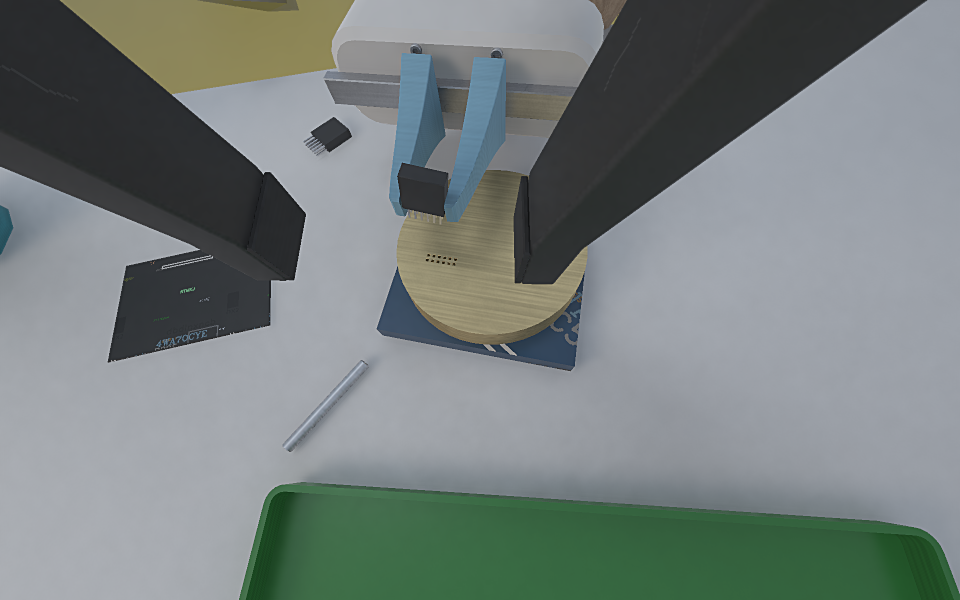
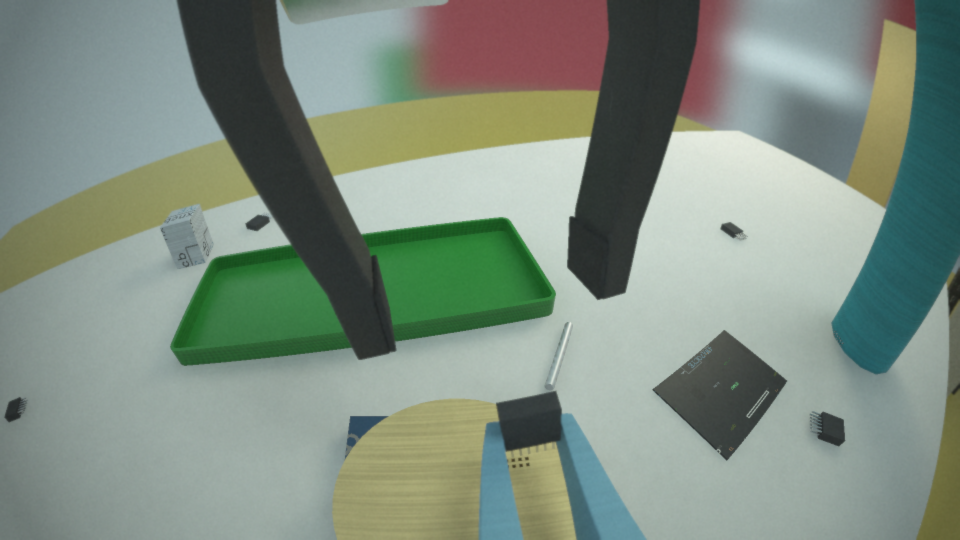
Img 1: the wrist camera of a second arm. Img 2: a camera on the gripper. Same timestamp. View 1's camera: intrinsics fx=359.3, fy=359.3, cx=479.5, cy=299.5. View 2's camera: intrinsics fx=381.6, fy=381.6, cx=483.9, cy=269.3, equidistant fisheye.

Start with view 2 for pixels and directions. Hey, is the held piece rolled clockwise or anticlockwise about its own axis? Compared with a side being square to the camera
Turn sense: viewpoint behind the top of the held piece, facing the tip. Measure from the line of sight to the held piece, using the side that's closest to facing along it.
anticlockwise
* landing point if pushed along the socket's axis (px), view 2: (525, 476)
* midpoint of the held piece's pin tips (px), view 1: (425, 217)

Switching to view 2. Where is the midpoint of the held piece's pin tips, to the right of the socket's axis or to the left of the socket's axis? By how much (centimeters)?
right, 0.6 cm

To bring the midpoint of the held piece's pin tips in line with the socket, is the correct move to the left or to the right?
left
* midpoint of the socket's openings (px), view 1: (441, 259)
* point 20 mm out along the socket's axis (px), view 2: (514, 438)
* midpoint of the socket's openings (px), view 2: (510, 463)
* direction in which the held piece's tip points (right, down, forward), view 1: [-0.10, 0.36, 0.93]

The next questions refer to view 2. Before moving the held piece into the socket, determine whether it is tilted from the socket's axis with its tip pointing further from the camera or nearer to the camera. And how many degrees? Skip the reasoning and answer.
further, 3°

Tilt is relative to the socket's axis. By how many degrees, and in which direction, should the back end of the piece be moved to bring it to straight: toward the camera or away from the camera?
3°, away from the camera
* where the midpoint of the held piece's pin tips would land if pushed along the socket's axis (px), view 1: (434, 247)

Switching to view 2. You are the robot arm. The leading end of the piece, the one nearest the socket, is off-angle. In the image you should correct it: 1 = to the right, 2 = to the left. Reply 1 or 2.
2

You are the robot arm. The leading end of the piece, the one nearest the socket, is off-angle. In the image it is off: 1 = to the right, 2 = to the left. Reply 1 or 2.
1

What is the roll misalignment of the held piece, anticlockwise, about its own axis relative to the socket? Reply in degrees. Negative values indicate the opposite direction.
+1
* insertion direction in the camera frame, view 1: [0.05, 0.40, 0.92]
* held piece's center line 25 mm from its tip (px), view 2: (528, 407)
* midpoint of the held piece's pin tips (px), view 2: (532, 448)
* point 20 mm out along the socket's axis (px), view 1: (433, 234)

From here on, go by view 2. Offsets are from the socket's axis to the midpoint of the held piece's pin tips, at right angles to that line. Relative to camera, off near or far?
Near
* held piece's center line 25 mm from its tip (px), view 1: (423, 175)
